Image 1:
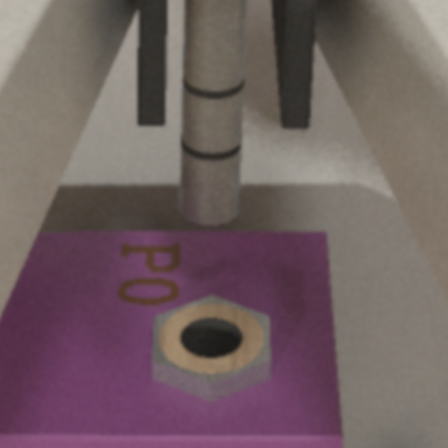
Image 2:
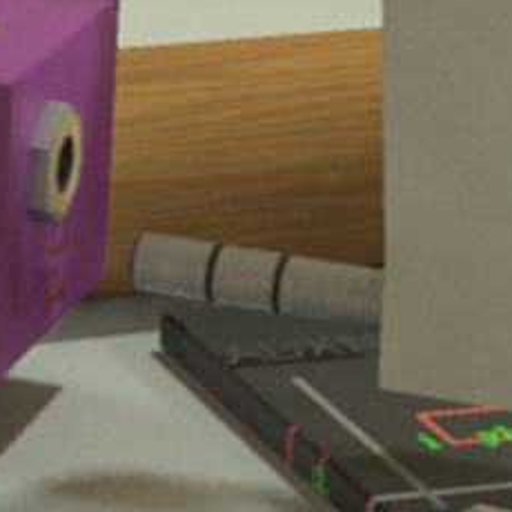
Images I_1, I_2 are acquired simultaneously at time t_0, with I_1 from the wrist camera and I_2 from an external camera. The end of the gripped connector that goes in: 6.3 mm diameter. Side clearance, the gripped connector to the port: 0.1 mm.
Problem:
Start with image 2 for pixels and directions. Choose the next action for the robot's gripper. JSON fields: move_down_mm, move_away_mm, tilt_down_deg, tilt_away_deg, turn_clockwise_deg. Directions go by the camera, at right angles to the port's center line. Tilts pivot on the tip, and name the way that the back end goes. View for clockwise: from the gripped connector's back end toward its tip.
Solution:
{"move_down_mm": -9.1, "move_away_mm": -3.3, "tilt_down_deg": -1, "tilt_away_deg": 2, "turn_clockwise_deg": 0}
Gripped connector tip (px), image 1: (209, 214)
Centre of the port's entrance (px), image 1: (211, 337)
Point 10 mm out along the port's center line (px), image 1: (210, 259)
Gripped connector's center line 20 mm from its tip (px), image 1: (214, 53)
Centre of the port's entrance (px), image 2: (64, 164)
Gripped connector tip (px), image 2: (134, 259)
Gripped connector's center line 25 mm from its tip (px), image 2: (355, 295)
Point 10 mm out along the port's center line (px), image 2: (152, 177)
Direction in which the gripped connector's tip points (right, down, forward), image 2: [-0.93, -0.16, 0.34]
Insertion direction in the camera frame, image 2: [-0.94, -0.15, 0.30]
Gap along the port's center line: 8.5 mm
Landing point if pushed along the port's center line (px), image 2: (60, 248)
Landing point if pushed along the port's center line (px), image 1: (210, 279)
